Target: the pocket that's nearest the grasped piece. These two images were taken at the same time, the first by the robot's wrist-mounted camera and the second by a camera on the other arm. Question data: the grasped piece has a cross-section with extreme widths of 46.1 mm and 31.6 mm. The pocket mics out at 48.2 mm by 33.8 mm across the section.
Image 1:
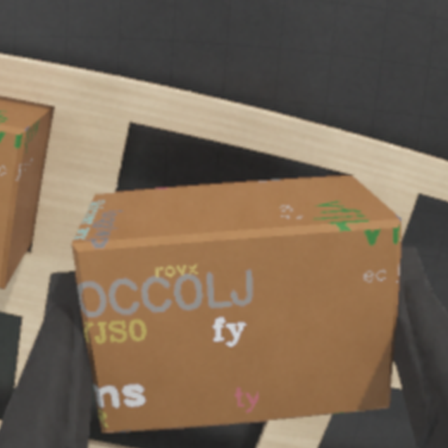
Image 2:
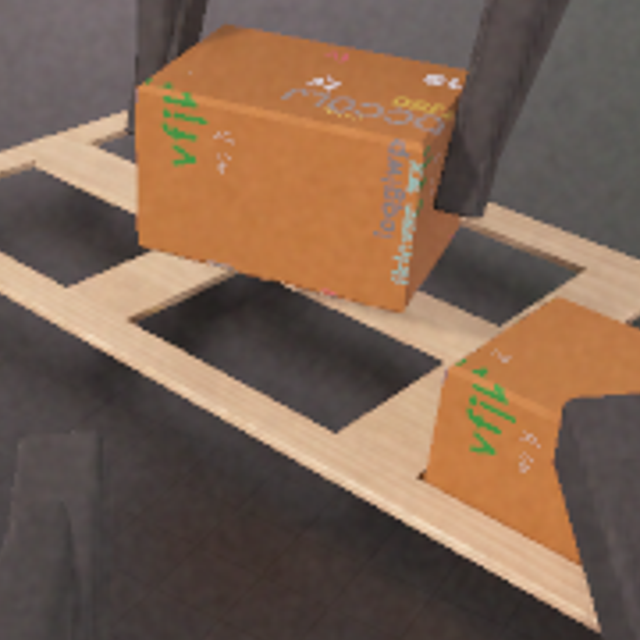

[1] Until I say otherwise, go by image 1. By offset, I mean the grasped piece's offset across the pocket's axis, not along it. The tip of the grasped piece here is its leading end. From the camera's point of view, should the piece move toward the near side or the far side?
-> Toward the near side.

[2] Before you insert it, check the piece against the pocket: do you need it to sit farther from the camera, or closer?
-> Closer

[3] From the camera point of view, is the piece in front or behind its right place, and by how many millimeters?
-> Behind, 1.4 mm

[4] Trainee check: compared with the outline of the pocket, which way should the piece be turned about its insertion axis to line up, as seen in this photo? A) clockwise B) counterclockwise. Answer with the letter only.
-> A

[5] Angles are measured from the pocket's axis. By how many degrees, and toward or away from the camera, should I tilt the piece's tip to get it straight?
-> 3 degrees, toward the camera.

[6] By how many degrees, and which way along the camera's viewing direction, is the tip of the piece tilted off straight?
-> 3° away from the camera

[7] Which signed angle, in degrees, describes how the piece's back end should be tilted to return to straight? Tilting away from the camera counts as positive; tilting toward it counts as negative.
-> +3°
